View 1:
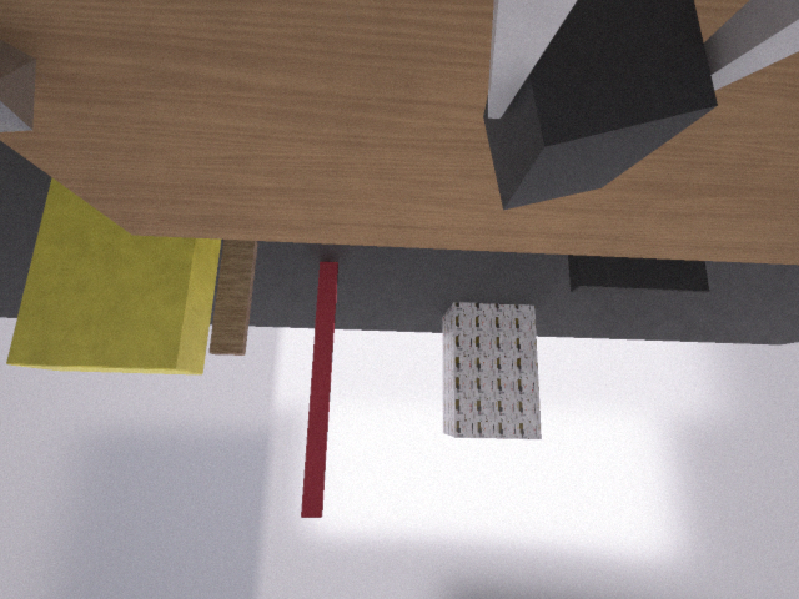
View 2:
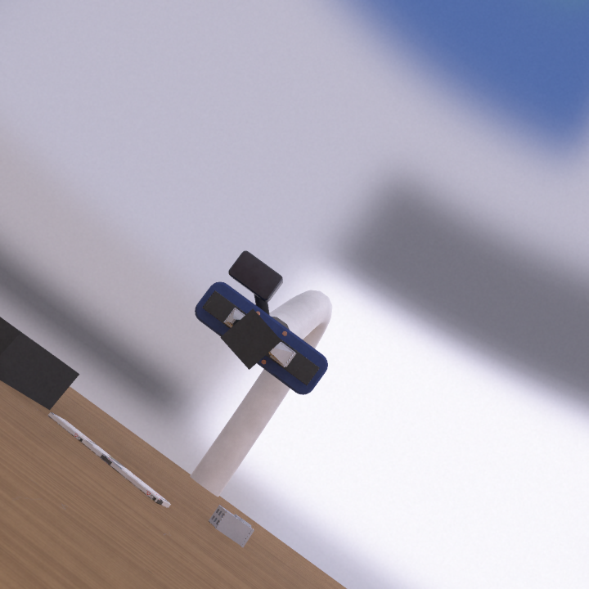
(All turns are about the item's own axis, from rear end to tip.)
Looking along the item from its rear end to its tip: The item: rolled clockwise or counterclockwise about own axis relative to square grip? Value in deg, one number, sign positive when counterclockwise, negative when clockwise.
12
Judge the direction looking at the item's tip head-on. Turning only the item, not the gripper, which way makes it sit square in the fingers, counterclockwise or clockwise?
Counterclockwise
